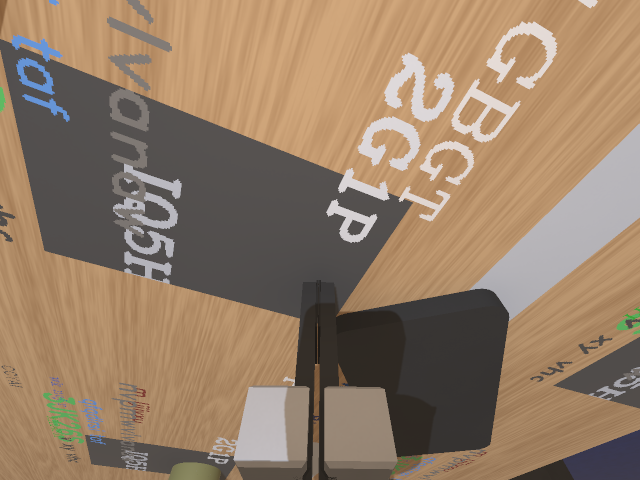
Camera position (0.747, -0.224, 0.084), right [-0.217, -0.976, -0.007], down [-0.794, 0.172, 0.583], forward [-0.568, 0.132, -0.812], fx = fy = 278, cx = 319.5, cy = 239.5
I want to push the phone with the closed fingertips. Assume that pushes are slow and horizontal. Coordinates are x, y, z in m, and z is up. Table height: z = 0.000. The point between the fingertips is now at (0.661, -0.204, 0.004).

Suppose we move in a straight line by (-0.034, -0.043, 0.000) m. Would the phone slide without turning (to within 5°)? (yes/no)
no

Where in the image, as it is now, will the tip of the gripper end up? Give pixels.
(424, 335)

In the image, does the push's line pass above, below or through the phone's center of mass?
Above it

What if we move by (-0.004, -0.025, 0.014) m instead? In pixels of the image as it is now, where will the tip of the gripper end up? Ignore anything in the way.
(385, 324)

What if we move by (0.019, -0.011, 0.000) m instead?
(335, 260)
